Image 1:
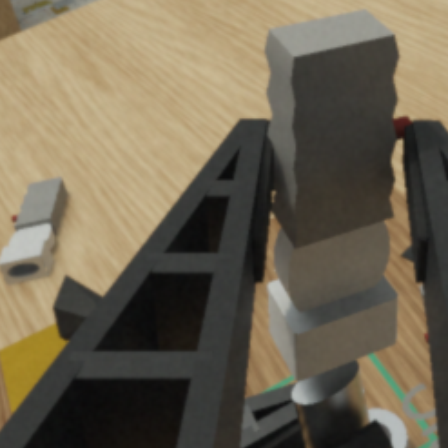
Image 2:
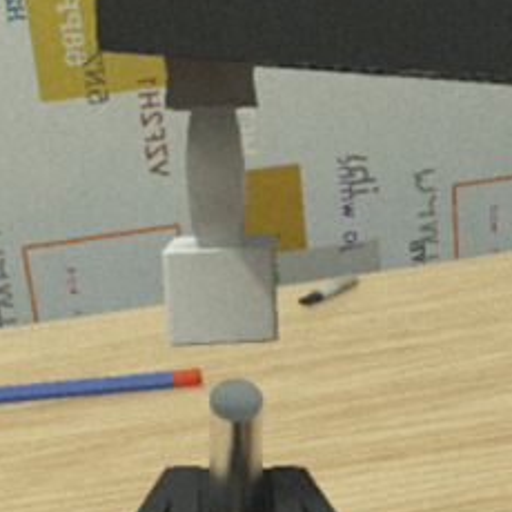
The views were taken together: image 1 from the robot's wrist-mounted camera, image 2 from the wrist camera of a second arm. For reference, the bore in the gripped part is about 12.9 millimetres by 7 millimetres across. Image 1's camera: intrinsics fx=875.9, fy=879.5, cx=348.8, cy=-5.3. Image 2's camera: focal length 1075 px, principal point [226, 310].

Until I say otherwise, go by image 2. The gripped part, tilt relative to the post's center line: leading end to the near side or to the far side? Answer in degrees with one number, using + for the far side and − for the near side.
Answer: -10.2
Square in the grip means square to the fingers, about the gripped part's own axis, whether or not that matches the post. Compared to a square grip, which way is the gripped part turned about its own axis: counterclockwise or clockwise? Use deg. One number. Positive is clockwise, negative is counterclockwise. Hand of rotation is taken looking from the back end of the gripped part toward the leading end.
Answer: -25.4
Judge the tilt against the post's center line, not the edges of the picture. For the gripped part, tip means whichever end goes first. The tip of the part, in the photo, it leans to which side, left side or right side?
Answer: right
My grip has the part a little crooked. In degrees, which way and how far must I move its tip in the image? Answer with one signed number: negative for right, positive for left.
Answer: 2.9°
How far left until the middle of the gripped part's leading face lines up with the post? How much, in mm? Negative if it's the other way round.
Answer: -1.2
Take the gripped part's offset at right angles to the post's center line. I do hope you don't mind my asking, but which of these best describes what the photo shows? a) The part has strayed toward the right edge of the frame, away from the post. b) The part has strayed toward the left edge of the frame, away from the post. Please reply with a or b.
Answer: b
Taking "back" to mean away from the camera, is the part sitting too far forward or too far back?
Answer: too far back
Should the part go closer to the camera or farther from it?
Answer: Closer
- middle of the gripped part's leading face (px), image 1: [332, 337]
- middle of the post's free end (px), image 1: [326, 380]
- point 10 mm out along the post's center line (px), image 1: [316, 340]
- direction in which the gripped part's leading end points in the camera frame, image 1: [0.00, 0.91, 0.41]
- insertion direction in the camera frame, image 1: [0.13, 0.84, 0.52]
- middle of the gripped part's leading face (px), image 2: [225, 329]
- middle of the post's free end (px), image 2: [236, 399]
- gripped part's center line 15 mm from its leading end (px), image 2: [218, 194]
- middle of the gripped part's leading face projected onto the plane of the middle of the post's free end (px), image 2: [225, 388]
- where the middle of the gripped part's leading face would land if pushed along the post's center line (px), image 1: [338, 365]
